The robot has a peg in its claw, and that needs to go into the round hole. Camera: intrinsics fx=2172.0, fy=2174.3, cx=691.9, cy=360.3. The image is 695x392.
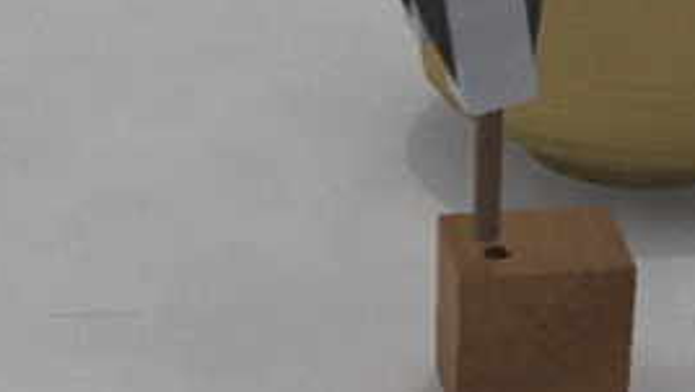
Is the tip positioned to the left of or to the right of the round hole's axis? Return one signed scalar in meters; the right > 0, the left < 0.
-0.0019
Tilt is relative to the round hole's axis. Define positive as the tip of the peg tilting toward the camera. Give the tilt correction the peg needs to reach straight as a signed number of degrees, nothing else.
4
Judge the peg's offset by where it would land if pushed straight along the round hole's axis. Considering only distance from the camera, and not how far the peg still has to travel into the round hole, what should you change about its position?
Move it farther from the camera
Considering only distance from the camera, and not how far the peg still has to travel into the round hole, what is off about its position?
It is too close to the camera
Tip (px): (486, 235)
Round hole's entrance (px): (497, 251)
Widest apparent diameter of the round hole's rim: 28 px
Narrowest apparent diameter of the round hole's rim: 14 px
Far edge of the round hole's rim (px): (497, 244)
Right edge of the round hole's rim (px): (511, 252)
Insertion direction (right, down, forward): [-0.07, 0.85, 0.53]
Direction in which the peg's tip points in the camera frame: [-0.08, 0.81, 0.58]
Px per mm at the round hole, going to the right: 5.9
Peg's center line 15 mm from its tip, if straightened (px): (488, 156)
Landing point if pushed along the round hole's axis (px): (485, 258)
